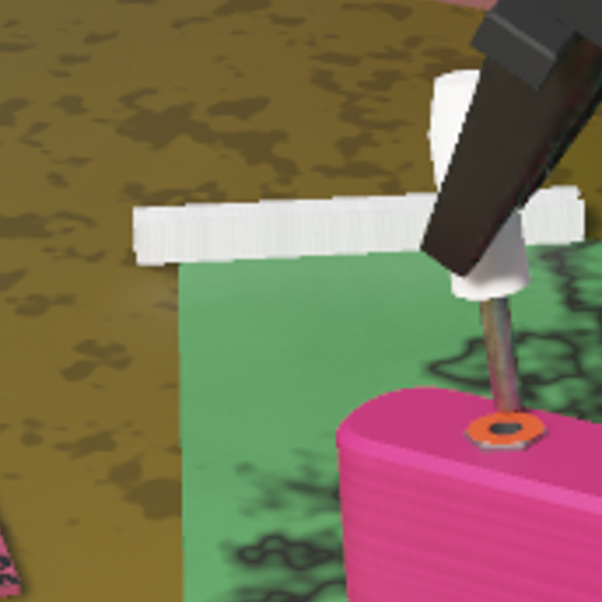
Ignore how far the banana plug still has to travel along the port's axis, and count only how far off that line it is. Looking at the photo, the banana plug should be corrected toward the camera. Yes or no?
Yes

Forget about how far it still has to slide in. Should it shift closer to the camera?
Yes

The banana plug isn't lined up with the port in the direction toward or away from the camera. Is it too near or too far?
Too far

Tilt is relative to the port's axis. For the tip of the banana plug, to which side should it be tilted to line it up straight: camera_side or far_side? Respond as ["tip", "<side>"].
["tip", "far_side"]

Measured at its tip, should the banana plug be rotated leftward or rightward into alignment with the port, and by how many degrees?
Leftward, 5°

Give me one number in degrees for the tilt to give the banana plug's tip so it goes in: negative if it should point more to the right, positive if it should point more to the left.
+5°
